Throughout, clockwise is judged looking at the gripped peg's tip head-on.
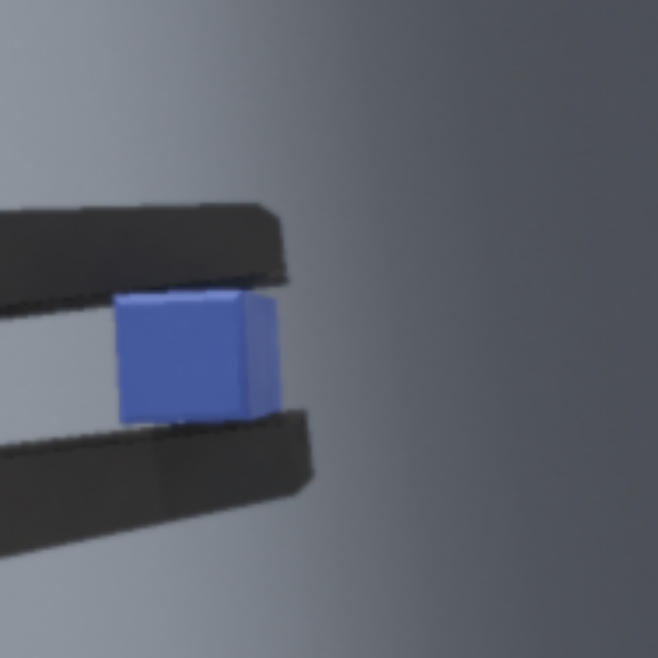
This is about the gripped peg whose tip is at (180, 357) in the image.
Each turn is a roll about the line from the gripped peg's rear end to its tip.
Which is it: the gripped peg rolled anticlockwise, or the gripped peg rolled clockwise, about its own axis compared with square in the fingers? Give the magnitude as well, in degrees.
5° clockwise

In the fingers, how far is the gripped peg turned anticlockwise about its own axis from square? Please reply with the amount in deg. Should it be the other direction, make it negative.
-5
